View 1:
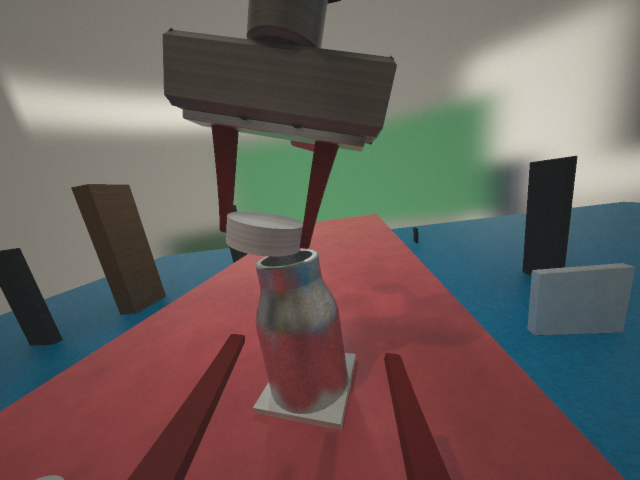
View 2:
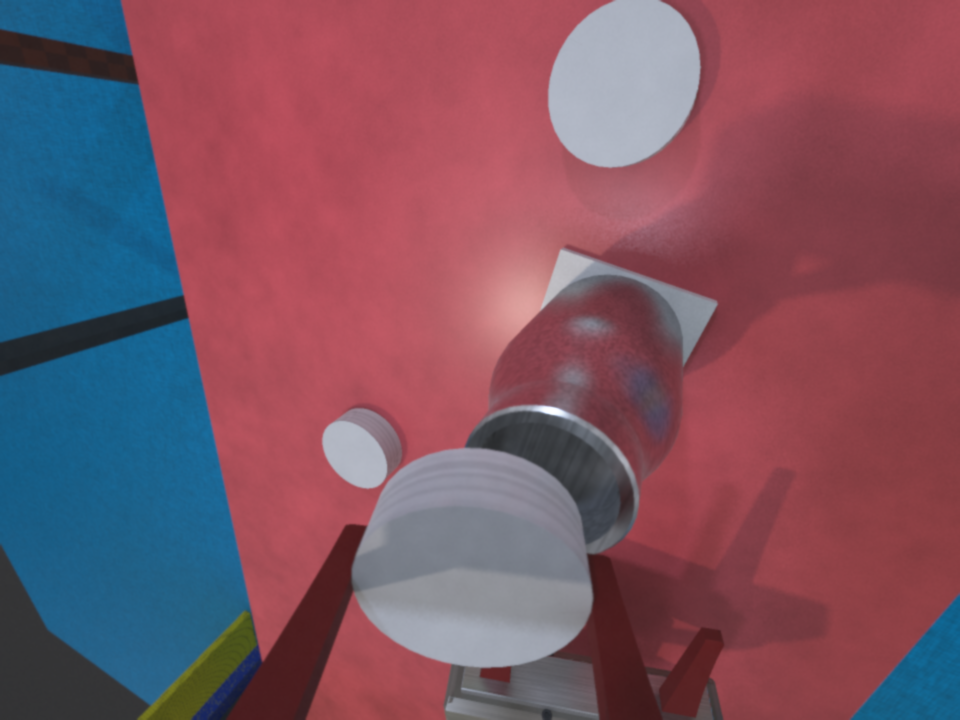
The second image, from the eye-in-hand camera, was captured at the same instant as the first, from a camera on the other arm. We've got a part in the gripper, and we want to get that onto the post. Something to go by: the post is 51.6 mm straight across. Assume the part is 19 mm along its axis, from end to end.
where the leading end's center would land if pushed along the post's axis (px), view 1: (268, 262)
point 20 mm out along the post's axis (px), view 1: (282, 233)
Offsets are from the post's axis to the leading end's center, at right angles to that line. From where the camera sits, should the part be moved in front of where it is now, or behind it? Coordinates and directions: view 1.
behind
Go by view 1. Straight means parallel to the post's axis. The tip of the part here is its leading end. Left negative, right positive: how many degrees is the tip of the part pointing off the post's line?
-17°
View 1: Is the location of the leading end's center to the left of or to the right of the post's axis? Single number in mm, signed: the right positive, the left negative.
-15.1
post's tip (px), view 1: (287, 257)
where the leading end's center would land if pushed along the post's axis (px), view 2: (497, 495)
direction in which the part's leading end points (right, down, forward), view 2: [0.09, -0.44, 0.89]
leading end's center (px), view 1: (264, 243)
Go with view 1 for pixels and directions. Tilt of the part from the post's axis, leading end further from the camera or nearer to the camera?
further
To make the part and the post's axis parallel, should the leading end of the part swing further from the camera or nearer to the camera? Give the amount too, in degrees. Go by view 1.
nearer, 7°
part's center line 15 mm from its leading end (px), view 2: (471, 579)
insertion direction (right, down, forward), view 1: [0.15, 0.96, 0.24]
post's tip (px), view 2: (542, 487)
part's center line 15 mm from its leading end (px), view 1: (266, 224)
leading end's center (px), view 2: (477, 530)
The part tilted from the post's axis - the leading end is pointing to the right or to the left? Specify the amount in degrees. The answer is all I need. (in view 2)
left, 18°
